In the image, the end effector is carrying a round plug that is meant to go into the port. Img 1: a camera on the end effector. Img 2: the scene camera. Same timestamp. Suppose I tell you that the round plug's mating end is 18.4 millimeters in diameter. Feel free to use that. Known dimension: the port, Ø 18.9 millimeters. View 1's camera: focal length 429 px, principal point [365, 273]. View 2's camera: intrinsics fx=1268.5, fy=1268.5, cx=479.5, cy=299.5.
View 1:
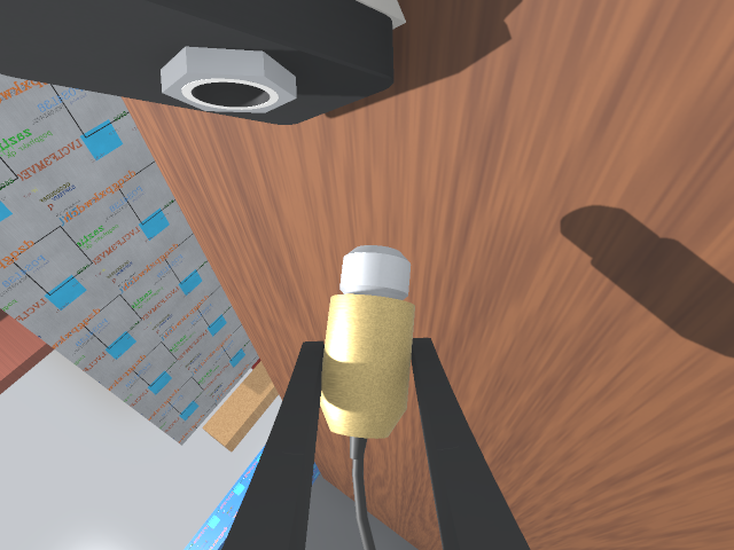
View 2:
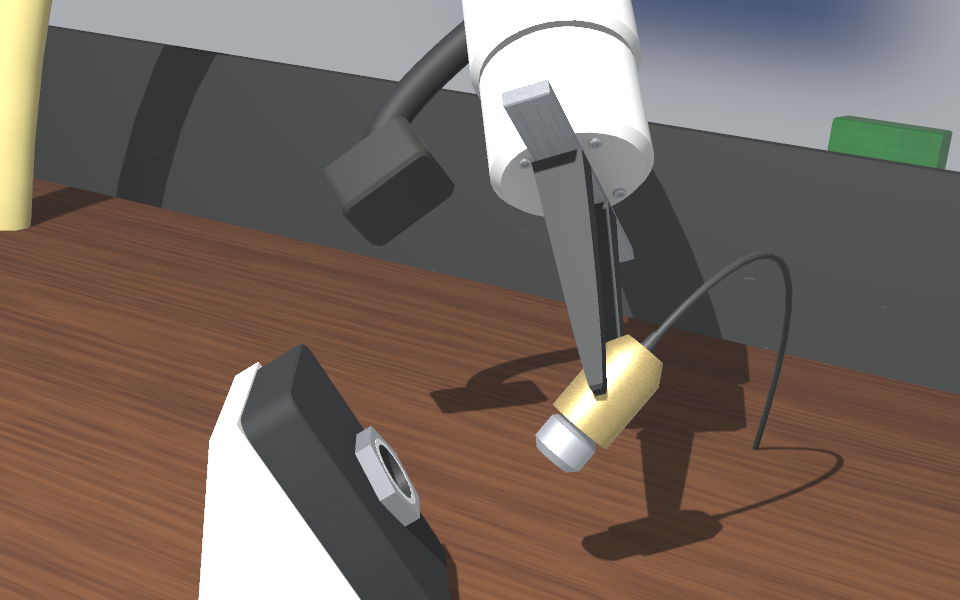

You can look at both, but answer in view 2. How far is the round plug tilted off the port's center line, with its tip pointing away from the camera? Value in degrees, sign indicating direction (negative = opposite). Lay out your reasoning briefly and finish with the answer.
If it were straight, the round plug would be seen about 85° from end-on
It's seen about 85° from end-on
Its rear end leans 85 - 85 = 0°
Final answer: 0
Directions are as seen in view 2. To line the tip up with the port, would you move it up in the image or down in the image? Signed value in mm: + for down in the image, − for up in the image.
-21.8
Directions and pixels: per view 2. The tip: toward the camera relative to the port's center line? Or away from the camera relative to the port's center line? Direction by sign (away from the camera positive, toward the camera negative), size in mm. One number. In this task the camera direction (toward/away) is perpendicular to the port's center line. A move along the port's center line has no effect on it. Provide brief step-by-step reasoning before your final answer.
View 2: tip at [551, 459], port at [395, 471]
View 1: tip at [378, 252], port at [231, 95]
Let g be the gap along the axis, d the offset away from view 2's camera, and s the offset downward in view 2
s ≈ 21.8 mm
In view 2 it looks 45.6 mm out along the axis: 0.98 g + 0.2 d - 0.01 s = 45.6
In view 1 it looks 36.2 mm across the axis (right is positive): 0.73 d + 0.68 s = 36.2
Solving: g = 40.8 mm, d = 29.3 mm
Final answer: 29.3
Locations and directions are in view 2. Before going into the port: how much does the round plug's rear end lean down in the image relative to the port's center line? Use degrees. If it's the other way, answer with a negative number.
-19
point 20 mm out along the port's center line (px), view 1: [236, 176]
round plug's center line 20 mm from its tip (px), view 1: [370, 324]
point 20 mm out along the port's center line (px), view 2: [450, 438]
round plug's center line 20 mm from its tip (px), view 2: [591, 412]
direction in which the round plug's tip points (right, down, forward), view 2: [-0.65, 0.76, 0.03]
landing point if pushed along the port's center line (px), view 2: [445, 522]
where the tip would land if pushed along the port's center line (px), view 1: [373, 99]
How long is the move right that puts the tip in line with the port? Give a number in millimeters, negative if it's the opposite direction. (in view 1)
-36.3
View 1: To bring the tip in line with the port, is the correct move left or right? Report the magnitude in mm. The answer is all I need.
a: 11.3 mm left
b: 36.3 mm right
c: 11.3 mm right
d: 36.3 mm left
d
